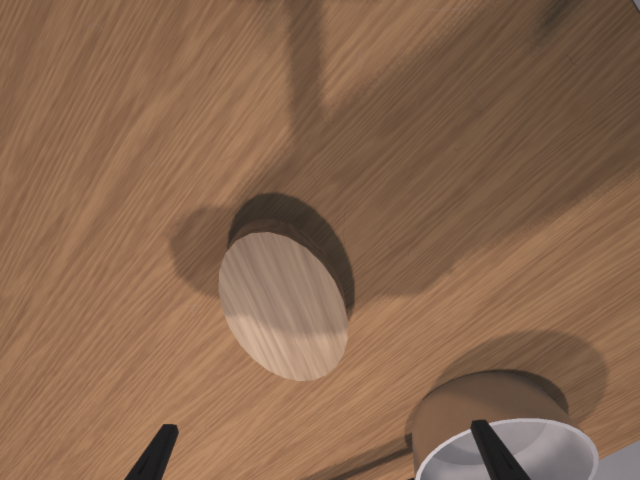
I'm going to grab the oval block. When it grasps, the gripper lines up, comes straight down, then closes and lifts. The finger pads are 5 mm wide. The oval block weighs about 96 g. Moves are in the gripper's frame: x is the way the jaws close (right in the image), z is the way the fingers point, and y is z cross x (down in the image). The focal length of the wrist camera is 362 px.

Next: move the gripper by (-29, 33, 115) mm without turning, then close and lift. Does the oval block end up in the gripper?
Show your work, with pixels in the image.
Open fingertips: (203, 308) and (359, 306)
Their height above the table: 11 mm
Way in: clear.
The fingers overlap it by 9 mm from their tips.
Width at the pads: 82 mm
Once gripped, the pads press on it about 10° from head-on.
Weight: about 96 g
Center of mass: (286, 306), 0 mm horizontally from the middle of where it's gripped
The pads can hold that.
Answer: Yes

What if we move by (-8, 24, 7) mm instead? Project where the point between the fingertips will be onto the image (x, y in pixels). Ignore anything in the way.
(306, 448)
